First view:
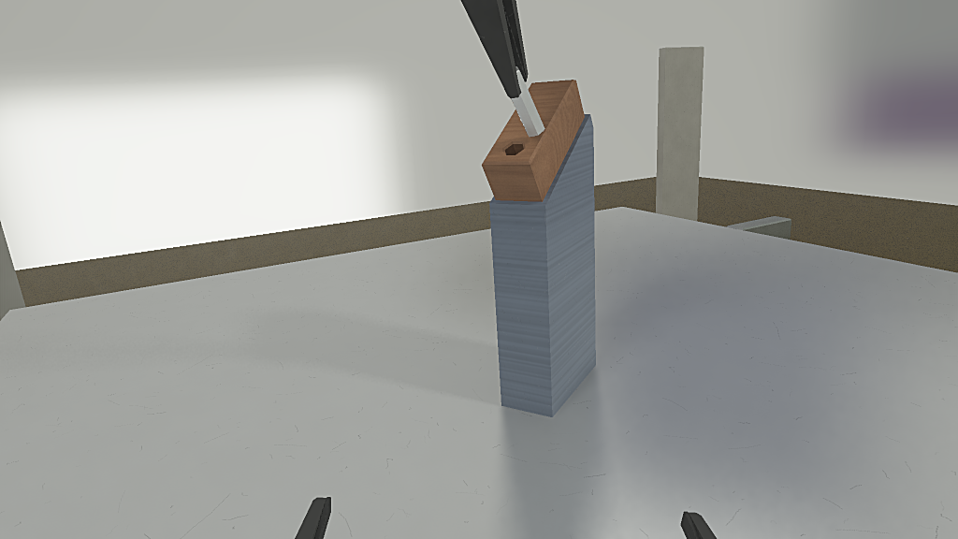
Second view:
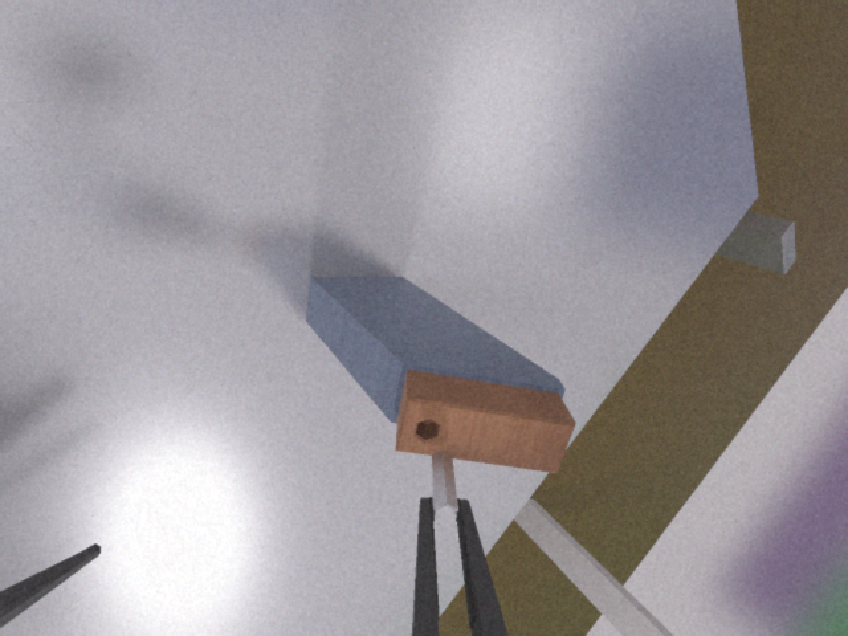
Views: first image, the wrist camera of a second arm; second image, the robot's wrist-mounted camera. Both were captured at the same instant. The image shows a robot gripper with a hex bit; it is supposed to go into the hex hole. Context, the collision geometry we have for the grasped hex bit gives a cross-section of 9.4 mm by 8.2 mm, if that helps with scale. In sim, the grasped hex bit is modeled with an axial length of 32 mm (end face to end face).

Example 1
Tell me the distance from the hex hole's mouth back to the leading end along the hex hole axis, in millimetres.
4

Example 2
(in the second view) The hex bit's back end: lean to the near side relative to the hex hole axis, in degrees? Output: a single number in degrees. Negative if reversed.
6

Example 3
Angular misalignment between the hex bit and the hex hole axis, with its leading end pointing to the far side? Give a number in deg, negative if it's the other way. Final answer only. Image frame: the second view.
6

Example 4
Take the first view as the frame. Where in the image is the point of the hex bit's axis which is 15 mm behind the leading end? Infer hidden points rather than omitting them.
(524, 105)

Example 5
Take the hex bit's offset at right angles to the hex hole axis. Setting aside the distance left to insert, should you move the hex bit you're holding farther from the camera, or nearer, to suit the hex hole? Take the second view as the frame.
Nearer

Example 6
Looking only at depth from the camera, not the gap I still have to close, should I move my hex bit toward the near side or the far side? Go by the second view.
Toward the near side.

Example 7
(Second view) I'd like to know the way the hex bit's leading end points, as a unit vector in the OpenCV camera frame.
[0.00, -0.27, 0.96]

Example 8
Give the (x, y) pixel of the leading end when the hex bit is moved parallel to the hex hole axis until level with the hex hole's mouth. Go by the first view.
(538, 138)

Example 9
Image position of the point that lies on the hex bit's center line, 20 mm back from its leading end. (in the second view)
(443, 492)

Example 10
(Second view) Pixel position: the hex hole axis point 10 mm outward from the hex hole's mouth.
(428, 447)

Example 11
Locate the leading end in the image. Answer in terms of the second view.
(441, 459)

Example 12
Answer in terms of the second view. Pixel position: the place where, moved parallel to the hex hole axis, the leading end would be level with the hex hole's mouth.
(440, 453)

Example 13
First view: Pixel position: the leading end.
(536, 131)

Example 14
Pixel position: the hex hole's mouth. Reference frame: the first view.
(513, 148)

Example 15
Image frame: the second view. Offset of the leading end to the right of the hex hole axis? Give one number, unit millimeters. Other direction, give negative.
4

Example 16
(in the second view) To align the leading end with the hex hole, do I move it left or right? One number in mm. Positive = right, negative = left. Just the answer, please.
-4

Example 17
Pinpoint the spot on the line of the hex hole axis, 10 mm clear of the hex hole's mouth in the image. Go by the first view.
(507, 130)

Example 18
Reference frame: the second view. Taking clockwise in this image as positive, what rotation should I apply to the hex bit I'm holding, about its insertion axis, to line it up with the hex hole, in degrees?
+7°

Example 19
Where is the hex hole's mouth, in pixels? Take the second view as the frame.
(427, 431)

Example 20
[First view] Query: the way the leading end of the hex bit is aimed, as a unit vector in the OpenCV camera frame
[0.41, 0.65, 0.64]

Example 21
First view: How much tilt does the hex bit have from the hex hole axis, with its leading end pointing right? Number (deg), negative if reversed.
6

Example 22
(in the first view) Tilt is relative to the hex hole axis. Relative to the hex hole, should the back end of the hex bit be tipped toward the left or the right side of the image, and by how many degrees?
Toward the right side, 6 degrees
